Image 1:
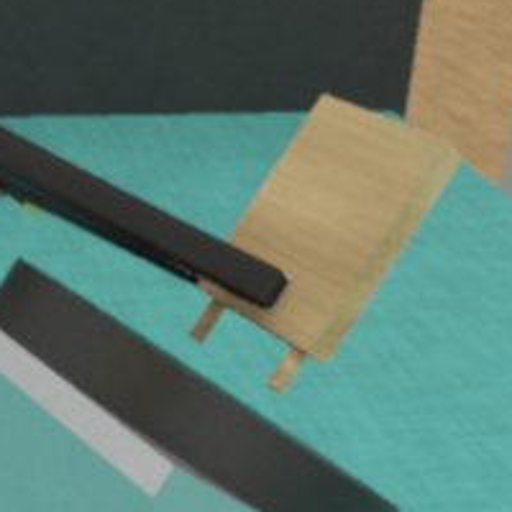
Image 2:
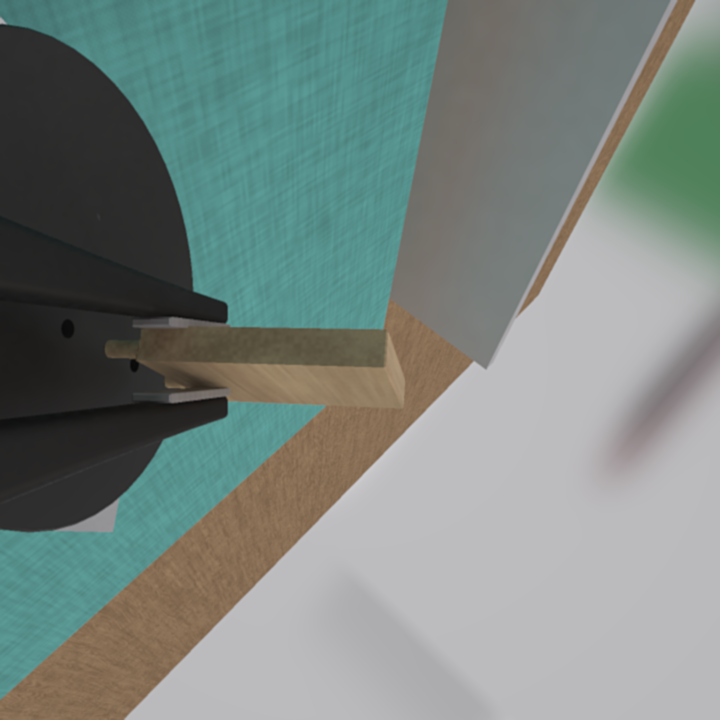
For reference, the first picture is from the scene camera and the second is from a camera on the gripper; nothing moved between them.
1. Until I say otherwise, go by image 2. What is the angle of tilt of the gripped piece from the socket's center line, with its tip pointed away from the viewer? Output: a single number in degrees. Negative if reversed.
0.1
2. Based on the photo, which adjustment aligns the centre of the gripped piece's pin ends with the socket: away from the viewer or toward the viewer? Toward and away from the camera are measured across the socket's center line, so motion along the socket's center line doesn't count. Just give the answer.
toward
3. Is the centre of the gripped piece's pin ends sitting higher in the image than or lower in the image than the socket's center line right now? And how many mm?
5 mm lower
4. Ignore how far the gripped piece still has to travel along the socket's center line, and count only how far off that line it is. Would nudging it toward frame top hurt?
No
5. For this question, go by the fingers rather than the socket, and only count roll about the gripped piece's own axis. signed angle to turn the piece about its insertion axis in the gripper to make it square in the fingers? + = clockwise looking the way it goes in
-17.1°
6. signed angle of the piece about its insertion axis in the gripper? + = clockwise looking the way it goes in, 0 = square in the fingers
+17.1°
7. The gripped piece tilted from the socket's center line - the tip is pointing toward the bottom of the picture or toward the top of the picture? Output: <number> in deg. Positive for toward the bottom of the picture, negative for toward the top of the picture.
-0.3
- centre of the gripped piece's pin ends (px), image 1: (233, 363)
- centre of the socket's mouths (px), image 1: (207, 381)
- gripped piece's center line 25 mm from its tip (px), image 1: (287, 281)
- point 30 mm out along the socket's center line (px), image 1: (271, 284)
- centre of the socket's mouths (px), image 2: (104, 348)
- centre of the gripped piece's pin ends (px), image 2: (139, 366)
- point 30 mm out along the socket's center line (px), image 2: (207, 350)
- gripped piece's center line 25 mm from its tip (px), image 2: (223, 368)
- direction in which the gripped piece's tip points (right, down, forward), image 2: [-0.98, -0.03, 0.18]
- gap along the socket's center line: 7 mm
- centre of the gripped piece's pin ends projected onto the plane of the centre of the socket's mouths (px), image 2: (115, 365)
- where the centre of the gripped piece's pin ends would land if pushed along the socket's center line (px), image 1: (216, 388)
